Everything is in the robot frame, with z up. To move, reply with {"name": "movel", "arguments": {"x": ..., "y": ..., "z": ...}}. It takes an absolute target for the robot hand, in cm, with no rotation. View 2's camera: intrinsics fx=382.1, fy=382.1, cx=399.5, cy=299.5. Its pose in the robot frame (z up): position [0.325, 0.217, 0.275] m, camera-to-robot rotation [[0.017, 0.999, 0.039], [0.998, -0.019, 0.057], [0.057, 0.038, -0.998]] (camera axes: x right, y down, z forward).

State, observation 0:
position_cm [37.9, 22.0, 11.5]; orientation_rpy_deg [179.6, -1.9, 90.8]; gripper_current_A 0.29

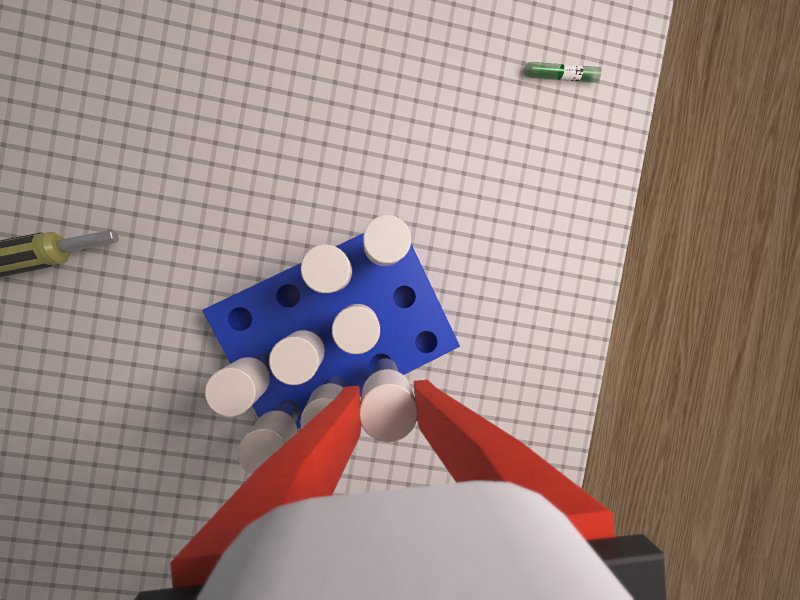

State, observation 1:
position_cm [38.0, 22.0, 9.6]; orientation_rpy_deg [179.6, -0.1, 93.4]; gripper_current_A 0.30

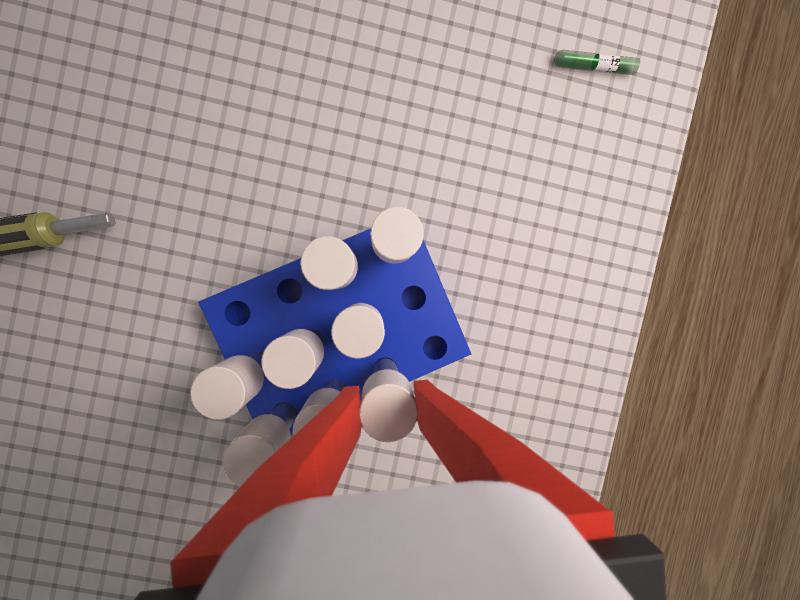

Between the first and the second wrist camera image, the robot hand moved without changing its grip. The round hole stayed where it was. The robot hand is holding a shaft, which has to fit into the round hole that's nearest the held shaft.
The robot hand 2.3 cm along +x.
{"name": "movel", "arguments": {"x": 40.3, "y": 22.0, "z": 9.6}}
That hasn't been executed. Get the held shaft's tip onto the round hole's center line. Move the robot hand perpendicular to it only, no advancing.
{"name": "movel", "arguments": {"x": 38.0, "y": 22.0, "z": 9.6}}
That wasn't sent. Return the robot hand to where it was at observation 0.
{"name": "movel", "arguments": {"x": 37.9, "y": 22.0, "z": 11.5}}
